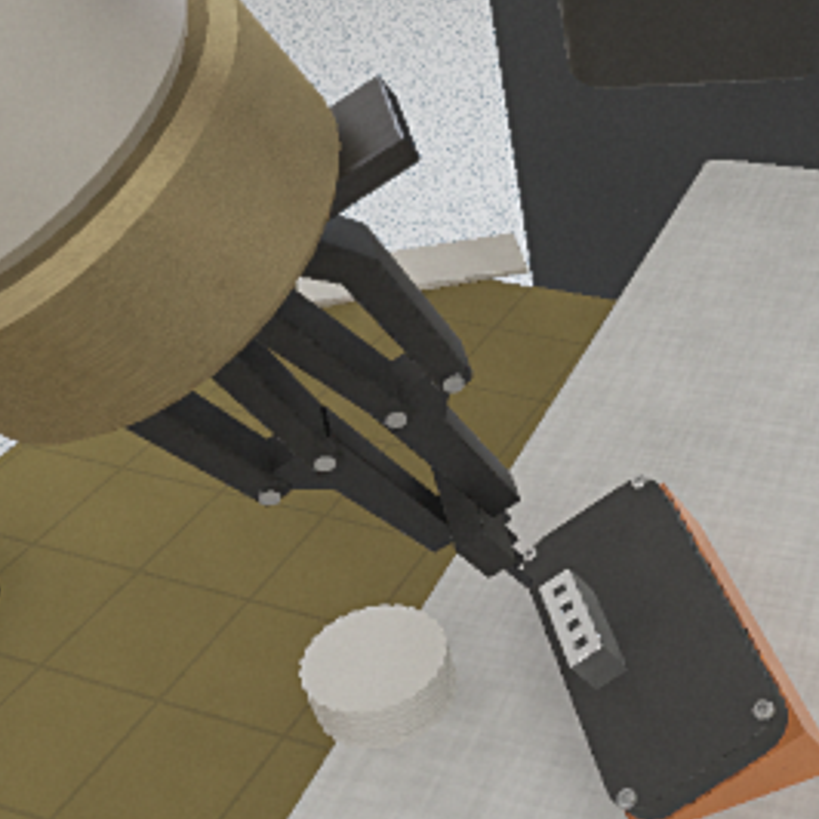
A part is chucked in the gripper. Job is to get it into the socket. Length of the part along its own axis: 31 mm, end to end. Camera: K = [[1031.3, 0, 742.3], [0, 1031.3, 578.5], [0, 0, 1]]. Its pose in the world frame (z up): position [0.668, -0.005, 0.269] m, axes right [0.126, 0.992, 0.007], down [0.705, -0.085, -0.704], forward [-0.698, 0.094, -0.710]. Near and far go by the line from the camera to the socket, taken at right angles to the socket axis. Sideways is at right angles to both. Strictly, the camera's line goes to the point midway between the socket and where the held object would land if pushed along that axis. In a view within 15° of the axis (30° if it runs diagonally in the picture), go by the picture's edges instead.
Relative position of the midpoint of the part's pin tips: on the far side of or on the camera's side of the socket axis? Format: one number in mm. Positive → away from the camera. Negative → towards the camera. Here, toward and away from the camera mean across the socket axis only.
-3.3
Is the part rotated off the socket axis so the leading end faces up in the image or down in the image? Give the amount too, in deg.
Up, 2 deg
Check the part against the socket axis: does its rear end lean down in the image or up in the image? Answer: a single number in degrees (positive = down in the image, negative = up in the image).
+2
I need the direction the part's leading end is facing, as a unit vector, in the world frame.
[-0.24, 0.37, -0.90]
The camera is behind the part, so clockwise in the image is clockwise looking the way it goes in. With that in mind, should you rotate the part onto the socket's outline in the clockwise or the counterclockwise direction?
Rotate it in the counterclockwise direction.
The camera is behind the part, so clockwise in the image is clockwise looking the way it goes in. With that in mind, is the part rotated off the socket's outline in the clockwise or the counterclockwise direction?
It's rotated off in the clockwise direction.
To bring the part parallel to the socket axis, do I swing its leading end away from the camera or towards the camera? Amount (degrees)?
Towards, 7 deg
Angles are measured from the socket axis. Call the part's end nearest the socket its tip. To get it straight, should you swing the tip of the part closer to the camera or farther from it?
closer
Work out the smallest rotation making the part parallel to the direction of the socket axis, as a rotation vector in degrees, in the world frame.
[2, -6, -3]
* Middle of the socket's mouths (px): [569, 615]
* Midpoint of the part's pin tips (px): [517, 550]
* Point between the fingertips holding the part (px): [472, 513]
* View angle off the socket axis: 45 deg
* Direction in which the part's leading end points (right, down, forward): [0.33, 0.43, 0.84]
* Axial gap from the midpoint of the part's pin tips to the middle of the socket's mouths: 35.7 mm
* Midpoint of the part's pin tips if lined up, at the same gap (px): [504, 553]
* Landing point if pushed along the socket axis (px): [581, 612]
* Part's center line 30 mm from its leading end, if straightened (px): [453, 489]
